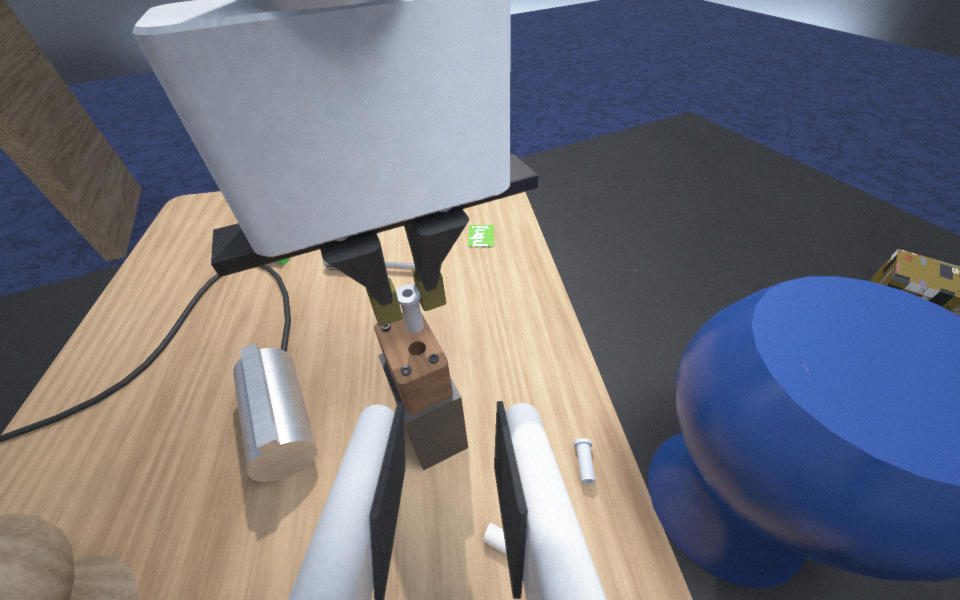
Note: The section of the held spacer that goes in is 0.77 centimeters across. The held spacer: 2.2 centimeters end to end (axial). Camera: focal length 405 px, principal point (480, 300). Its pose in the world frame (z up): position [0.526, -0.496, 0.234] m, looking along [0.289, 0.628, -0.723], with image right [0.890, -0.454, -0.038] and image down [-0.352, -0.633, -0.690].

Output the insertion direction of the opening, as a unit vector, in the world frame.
[0.00, 0.00, -1.00]
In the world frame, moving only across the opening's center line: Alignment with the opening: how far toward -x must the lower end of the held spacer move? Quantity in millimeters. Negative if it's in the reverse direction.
2
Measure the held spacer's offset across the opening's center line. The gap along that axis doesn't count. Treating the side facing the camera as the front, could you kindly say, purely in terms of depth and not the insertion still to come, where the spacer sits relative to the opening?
Behind it
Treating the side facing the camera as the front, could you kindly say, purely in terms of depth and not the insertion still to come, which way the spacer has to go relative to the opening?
Toward the front
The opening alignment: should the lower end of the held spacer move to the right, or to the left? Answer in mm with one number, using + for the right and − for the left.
-1
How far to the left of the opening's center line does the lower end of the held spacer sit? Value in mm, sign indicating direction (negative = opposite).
-1
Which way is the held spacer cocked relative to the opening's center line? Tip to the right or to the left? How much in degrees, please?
left, 0.3°
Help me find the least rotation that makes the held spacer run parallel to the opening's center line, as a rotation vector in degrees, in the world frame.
[-2, 0, 0]
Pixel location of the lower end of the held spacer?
(415, 326)
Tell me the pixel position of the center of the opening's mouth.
(417, 348)
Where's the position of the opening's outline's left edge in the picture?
(408, 350)
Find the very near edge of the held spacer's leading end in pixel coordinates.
(416, 332)
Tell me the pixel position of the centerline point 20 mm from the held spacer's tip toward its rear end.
(408, 296)
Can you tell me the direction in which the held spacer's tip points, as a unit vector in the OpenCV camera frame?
[0.02, 0.66, 0.75]
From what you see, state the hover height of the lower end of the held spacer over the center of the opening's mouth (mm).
10 mm
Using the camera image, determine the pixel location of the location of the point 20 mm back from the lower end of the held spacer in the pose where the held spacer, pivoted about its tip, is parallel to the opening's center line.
(407, 295)
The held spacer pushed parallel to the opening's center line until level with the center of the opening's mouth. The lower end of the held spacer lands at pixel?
(418, 339)
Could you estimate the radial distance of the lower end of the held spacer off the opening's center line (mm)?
5 mm
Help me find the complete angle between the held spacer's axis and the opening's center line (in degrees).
2.4°
